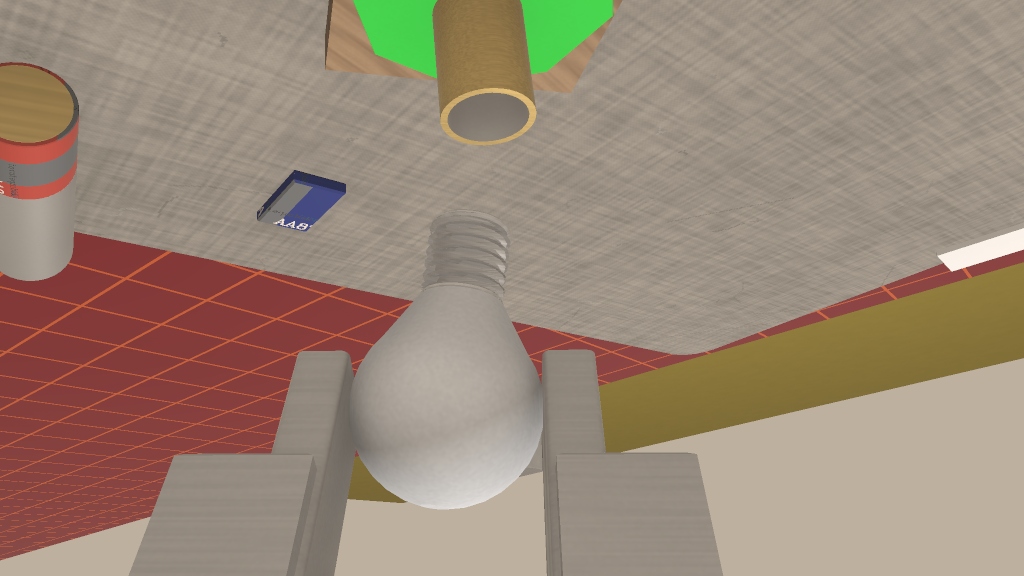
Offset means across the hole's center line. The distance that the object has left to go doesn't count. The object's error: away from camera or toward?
Toward the camera.
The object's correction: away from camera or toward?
Away from the camera.
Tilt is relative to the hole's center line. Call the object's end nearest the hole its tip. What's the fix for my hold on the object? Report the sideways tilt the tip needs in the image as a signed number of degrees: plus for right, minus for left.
-11°
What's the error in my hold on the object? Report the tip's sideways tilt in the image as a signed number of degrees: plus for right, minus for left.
11°
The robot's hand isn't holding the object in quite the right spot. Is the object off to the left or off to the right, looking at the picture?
It's off to the left.
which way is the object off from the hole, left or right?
left
